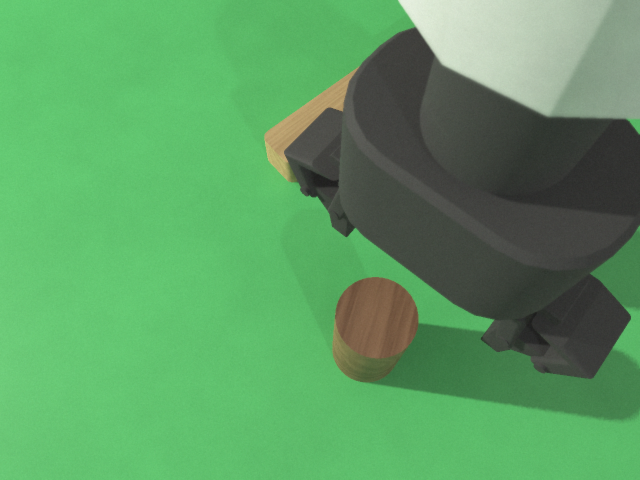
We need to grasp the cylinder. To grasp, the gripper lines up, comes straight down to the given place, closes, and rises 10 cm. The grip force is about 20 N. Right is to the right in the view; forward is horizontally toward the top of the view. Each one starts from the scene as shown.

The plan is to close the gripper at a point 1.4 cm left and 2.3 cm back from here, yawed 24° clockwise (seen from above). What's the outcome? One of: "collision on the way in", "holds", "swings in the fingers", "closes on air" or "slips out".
holds

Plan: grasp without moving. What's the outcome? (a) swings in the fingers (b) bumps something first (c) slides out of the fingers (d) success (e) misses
e

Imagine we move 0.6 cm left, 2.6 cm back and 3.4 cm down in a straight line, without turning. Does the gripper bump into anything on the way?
Yes

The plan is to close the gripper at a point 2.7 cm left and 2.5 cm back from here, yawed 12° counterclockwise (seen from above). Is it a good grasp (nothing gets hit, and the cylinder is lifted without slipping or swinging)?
Yes

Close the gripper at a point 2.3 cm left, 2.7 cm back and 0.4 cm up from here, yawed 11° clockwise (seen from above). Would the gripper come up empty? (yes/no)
no

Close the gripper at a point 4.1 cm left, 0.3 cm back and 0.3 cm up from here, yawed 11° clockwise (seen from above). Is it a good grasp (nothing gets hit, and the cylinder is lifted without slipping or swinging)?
No.

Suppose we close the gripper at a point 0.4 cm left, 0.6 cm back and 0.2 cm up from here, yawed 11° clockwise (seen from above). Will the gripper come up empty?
Yes

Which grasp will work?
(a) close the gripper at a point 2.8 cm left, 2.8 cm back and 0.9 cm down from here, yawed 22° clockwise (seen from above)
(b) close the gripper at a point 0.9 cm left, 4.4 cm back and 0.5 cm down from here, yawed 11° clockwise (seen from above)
(a)

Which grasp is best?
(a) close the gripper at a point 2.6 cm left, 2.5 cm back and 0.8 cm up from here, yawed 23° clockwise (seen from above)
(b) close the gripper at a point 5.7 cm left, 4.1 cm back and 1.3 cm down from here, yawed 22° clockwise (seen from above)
(a)
